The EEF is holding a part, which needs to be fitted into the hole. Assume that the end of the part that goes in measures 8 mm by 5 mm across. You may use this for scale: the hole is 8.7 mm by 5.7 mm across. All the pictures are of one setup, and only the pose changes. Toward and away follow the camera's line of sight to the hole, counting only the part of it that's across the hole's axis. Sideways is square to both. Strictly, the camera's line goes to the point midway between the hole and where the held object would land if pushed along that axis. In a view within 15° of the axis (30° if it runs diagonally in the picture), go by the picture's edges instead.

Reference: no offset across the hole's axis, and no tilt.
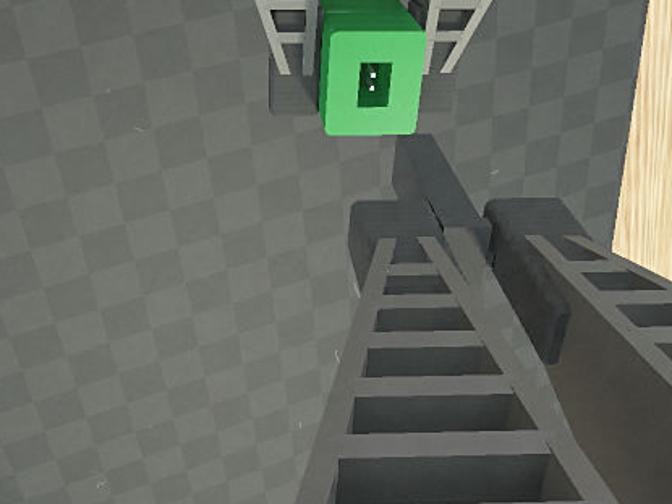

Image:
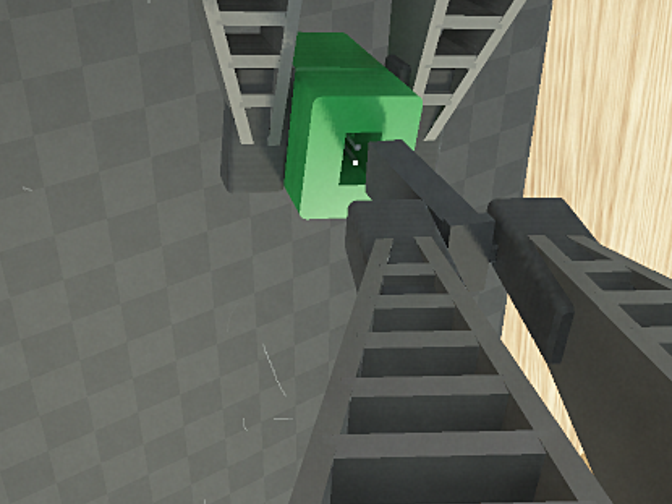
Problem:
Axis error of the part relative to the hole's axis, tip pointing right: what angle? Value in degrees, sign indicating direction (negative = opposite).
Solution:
-1
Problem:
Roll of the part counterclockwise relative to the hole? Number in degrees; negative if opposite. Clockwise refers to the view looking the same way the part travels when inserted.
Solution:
4
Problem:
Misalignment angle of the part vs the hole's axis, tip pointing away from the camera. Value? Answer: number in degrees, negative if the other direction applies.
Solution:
0
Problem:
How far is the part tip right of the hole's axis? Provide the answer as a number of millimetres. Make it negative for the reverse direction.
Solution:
1.9
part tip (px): [382, 164]
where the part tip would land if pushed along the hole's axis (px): [375, 157]
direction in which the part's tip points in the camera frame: [-0.21, -0.42, 0.88]
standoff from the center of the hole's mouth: 2.6 mm

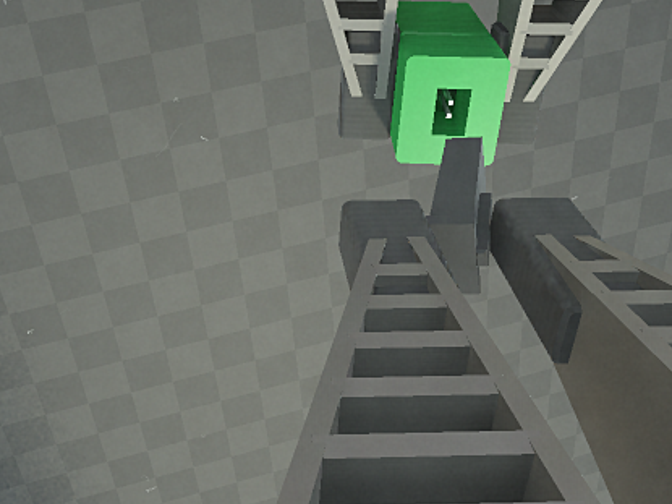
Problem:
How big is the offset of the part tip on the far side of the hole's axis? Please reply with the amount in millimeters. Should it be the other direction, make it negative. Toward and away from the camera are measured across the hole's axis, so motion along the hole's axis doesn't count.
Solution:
-1.9
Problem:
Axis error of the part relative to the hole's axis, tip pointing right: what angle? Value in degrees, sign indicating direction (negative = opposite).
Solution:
13
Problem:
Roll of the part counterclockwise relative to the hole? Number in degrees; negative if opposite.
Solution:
12
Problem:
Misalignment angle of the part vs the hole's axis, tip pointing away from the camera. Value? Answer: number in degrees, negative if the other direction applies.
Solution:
7
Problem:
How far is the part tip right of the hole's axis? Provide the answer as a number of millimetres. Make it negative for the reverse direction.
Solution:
-0.8
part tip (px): [466, 161]
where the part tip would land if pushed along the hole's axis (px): [442, 105]
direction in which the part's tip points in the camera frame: [0.32, -0.44, 0.84]
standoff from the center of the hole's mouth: 20.5 mm

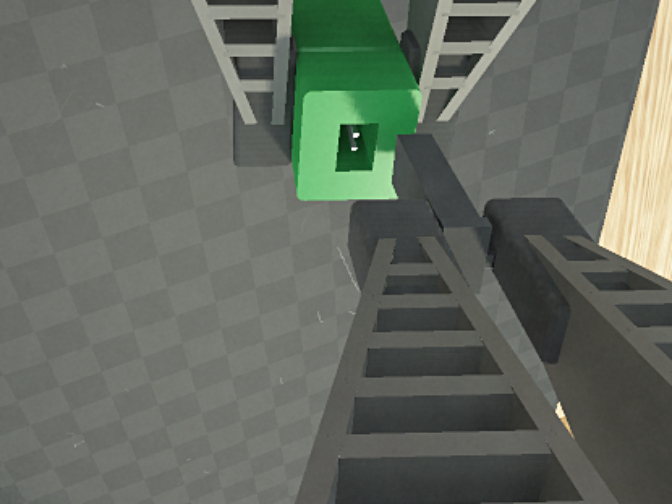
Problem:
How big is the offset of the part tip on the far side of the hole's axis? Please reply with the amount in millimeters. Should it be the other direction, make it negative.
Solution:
2.8
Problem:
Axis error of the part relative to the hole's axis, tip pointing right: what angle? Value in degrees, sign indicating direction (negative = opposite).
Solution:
-3
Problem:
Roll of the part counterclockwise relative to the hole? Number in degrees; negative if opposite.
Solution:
0
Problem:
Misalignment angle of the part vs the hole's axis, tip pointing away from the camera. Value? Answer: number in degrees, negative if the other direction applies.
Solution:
9
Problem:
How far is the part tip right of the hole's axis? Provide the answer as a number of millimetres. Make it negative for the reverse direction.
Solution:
7.0
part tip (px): [410, 157]
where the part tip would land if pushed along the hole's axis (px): [406, 147]
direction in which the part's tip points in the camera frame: [-0.03, -0.47, 0.88]
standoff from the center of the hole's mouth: 2.5 mm

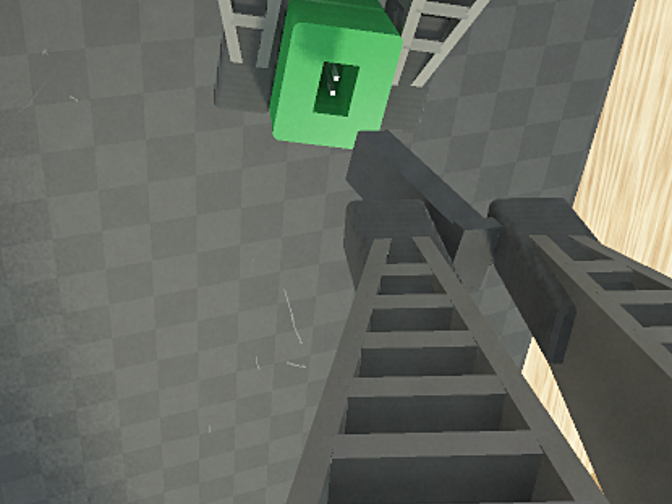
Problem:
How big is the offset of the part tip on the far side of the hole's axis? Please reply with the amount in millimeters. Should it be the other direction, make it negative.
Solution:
5.3
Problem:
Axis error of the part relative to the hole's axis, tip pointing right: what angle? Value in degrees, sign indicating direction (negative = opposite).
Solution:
-17
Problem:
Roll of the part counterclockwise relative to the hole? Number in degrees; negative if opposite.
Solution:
0
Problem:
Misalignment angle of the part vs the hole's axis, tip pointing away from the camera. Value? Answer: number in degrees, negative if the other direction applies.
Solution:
-9
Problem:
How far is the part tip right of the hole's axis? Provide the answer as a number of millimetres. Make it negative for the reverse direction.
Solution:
1.0
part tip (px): [365, 154]
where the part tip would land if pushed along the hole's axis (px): [352, 116]
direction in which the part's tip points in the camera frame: [-0.34, -0.50, 0.80]
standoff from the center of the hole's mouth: 12.5 mm
